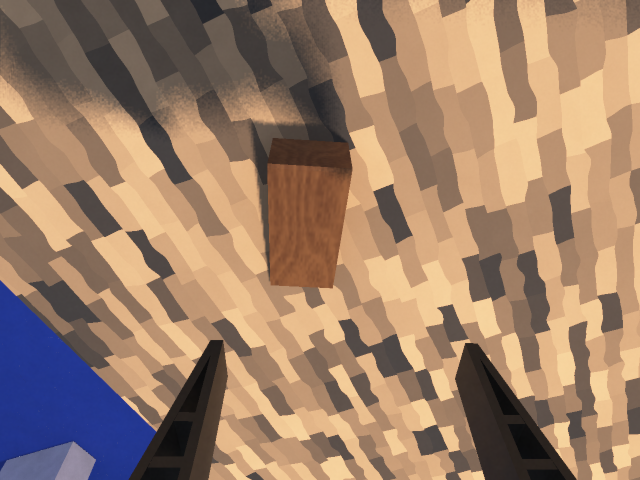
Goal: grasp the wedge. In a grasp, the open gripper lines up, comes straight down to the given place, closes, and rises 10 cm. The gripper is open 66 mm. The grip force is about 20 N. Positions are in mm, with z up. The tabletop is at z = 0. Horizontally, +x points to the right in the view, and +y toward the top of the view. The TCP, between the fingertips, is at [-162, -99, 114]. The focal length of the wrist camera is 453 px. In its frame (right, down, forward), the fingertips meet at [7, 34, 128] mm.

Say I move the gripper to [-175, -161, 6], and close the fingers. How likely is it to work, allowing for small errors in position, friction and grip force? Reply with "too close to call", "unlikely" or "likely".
too close to call

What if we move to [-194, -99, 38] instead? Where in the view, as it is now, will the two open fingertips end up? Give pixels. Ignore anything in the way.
[179, 220] and [337, 222]

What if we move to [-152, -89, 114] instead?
[259, 332] and [503, 335]

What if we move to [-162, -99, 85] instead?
[239, 292] and [437, 295]
